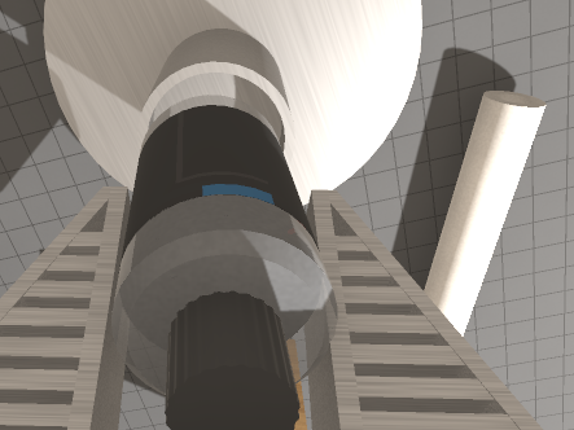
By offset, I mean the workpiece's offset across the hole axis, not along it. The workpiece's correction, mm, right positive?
0.8 mm

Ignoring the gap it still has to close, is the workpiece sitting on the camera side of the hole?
Yes

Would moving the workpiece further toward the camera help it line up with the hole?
No

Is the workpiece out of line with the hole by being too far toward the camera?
Yes

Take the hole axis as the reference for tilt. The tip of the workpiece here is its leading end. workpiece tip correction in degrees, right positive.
5

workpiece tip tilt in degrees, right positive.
-5
